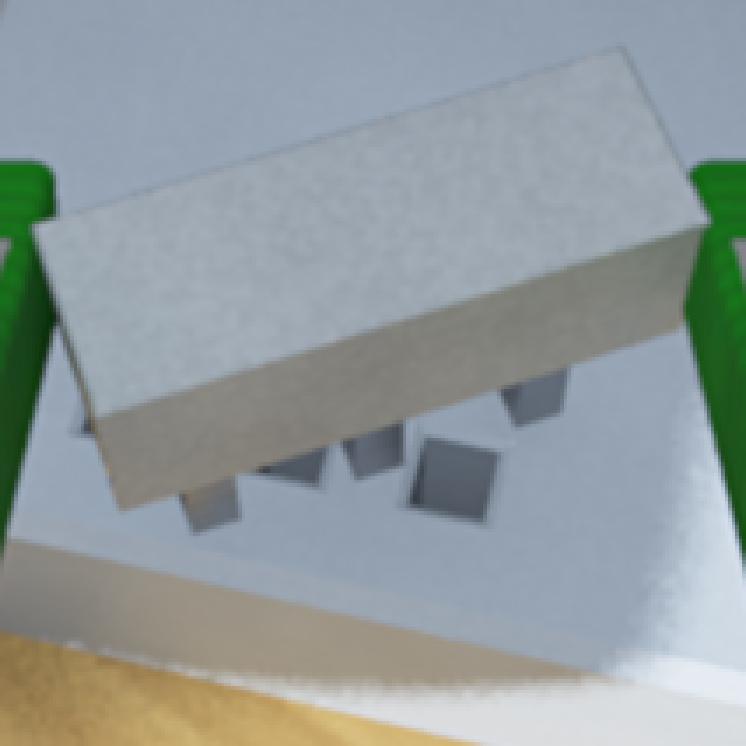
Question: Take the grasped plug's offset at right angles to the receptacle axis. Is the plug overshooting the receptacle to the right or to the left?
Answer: right

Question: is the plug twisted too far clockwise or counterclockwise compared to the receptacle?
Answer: counterclockwise

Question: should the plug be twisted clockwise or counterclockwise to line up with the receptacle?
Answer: clockwise

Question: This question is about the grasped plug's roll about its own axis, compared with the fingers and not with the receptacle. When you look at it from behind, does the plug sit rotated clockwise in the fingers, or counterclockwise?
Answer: counterclockwise

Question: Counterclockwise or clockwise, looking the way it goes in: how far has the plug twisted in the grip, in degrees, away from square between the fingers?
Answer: counterclockwise, 20 degrees

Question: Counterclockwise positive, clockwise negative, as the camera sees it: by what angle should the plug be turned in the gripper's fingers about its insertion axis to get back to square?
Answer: -20°

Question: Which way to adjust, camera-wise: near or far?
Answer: Far.
